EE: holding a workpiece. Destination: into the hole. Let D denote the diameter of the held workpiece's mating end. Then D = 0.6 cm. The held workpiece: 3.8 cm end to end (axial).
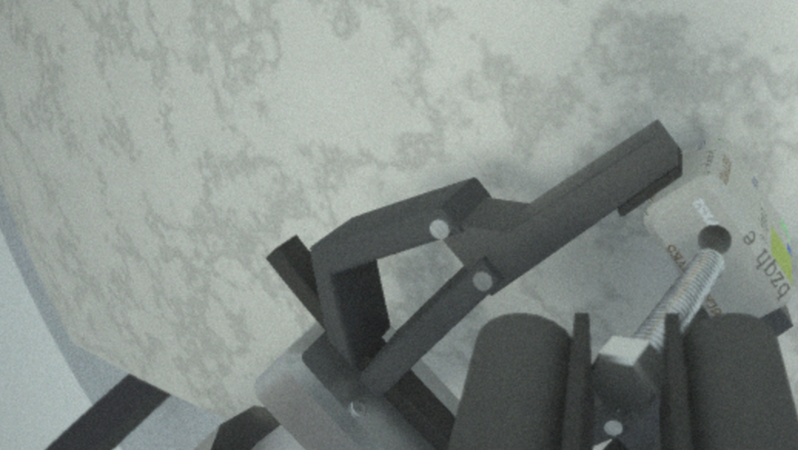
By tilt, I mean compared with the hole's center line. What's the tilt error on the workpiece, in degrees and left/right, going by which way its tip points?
12.5° right
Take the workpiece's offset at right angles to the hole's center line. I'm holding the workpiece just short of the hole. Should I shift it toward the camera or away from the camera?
I should shift it away from the camera.
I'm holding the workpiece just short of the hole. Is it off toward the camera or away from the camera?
It's off toward the camera.
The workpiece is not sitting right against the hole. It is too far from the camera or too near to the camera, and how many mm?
Too near to the camera, by 1.3 mm.
